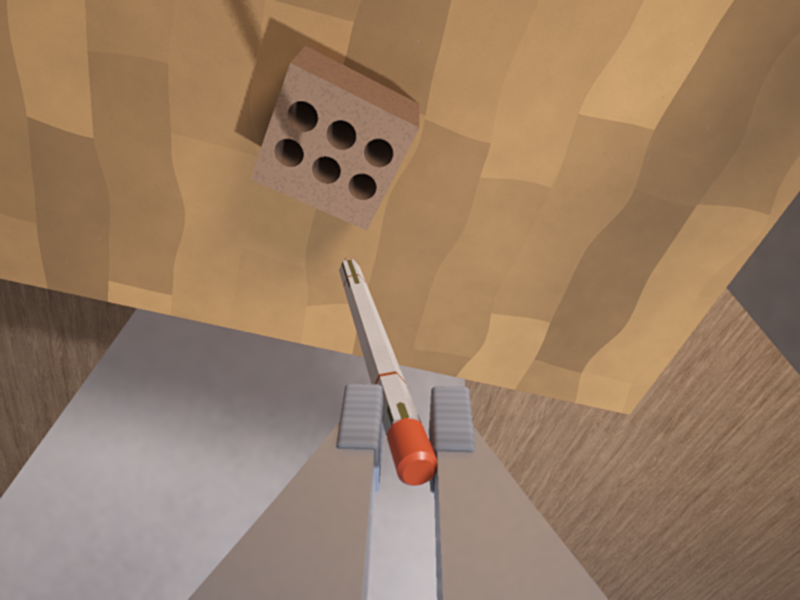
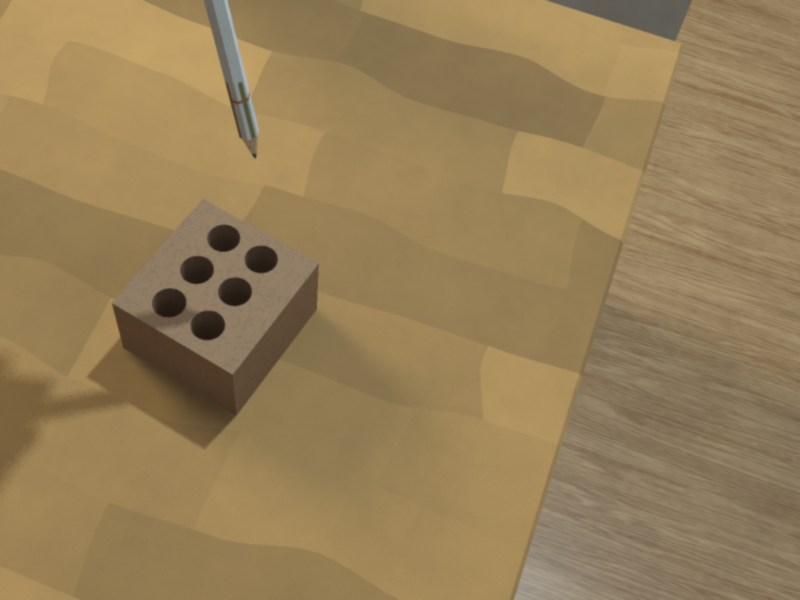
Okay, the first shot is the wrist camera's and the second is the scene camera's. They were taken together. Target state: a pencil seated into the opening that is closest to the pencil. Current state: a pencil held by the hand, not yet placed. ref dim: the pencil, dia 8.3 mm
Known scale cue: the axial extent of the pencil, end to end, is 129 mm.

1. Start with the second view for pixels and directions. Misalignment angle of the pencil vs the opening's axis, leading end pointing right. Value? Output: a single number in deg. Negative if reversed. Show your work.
Leading end at [255, 158]
50 mm back along its center line: [227, 49]
If it were straight, that would be at [251, 71]
The difference has a component of 23.5 px left
At about 2.81 px/mm, that's 23.5 / 2.81 = 8.4 mm
Its rear end leans asin(8.4 / 50) = 10° that way, so its leading end points right
Answer: 10
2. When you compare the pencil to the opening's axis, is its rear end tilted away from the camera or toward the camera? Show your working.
Leading end at [255, 158]
50 mm back along its center line: [227, 49]
If it were straight, that would be at [251, 71]
The difference has a component of 27.1 px away from the camera
At about 2.11 px/mm, that's 27.1 / 2.11 = 12.8 mm
Its rear end leans asin(12.8 / 50) = 15° that way, so its leading end points toward the camera
Answer: away
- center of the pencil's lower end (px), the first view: [346, 259]
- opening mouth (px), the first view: [362, 186]
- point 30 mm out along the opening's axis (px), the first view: [357, 212]
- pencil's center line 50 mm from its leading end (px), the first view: [362, 307]
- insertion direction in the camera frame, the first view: [0.03, -0.58, 0.81]
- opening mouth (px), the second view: [261, 259]
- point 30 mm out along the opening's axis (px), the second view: [259, 221]
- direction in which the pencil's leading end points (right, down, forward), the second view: [0.11, 0.70, 0.71]
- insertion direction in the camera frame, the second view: [-0.08, 0.51, 0.86]
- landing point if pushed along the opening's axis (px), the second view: [259, 260]
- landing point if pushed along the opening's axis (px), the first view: [361, 185]
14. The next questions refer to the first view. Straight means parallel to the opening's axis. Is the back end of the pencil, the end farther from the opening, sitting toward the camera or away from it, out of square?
Toward the camera
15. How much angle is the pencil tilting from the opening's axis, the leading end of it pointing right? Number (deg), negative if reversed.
-10
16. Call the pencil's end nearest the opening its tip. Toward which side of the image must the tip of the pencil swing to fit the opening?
Right
